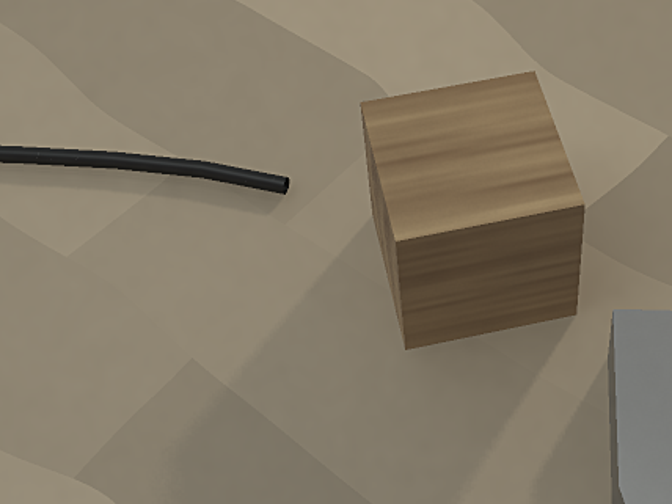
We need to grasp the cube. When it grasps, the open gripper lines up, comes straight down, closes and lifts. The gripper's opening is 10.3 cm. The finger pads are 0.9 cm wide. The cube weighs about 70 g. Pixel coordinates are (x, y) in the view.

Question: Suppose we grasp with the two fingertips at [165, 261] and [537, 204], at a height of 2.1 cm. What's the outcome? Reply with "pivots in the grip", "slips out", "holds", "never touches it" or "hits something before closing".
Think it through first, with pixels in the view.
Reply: Way in: a finger hits the cube at [538, 125].
Answer: hits something before closing
